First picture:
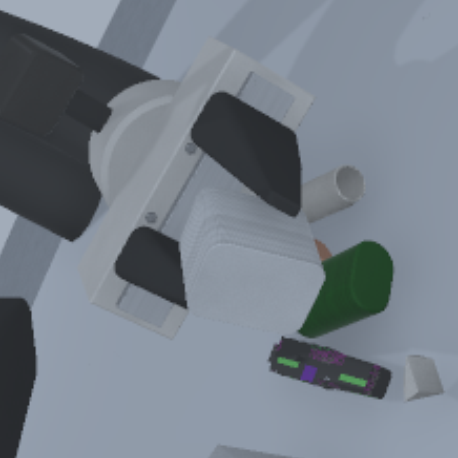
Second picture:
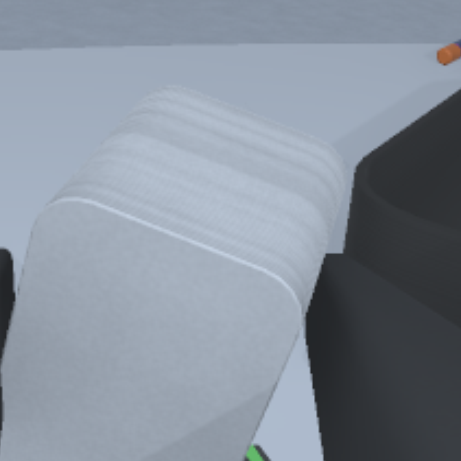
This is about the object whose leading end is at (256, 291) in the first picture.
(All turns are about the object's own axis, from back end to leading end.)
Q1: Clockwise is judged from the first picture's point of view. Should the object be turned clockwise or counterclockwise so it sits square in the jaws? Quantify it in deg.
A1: Clockwise, 14.4 degrees

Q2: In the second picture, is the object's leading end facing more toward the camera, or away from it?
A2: Away

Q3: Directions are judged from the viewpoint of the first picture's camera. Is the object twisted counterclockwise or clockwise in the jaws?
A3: Counterclockwise
